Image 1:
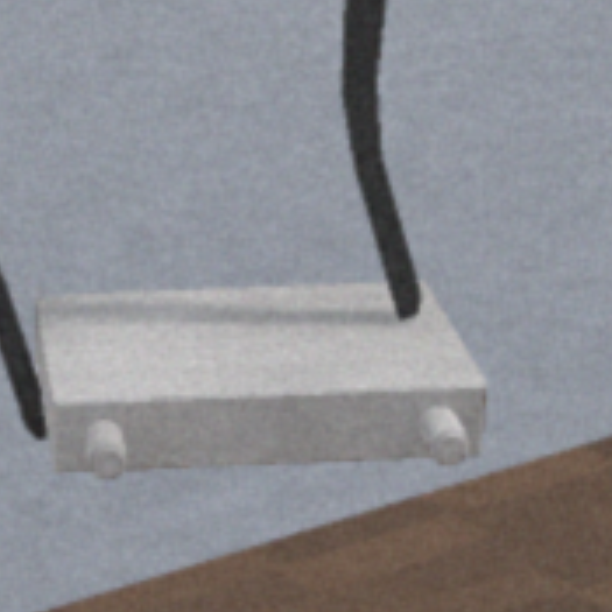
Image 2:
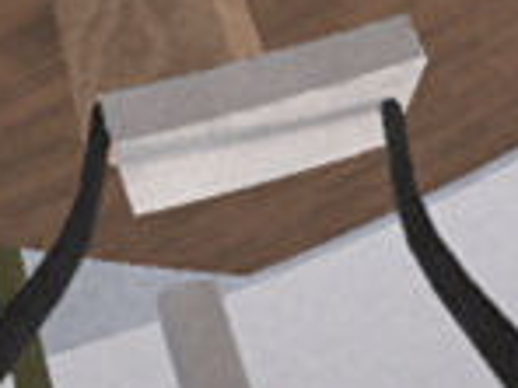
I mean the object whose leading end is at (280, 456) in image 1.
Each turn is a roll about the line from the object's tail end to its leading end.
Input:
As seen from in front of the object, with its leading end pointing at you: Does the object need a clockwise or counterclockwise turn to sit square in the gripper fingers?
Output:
counterclockwise

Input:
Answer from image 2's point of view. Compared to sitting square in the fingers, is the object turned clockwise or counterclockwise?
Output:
counterclockwise

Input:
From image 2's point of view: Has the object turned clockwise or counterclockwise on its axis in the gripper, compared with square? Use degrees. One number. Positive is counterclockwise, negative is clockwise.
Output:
+17
